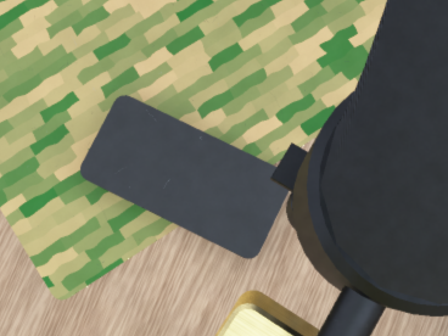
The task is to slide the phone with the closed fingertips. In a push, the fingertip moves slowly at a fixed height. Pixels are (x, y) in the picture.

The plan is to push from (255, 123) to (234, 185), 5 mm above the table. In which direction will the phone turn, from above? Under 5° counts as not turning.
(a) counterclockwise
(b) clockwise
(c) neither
b
